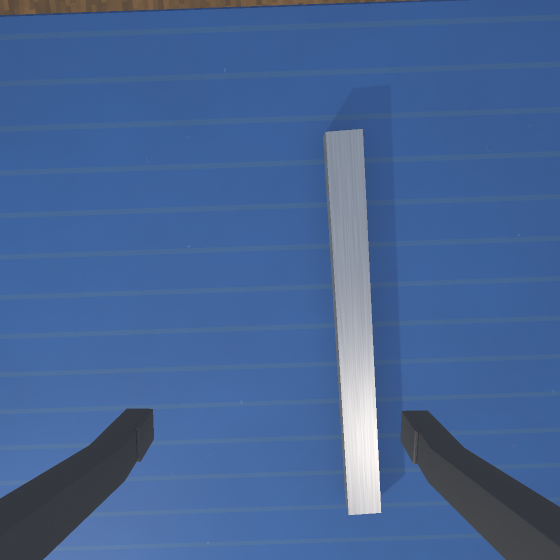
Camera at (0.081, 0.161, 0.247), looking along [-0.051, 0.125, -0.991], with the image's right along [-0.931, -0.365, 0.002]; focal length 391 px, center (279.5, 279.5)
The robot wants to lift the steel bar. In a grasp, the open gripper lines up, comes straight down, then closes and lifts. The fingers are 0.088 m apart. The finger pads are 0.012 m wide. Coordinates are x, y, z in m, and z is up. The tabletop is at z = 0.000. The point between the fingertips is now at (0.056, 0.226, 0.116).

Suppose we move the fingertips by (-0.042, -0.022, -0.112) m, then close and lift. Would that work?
Yes

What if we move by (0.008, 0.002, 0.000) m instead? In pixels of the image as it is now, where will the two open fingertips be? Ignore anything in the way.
(130, 420) and (377, 422)
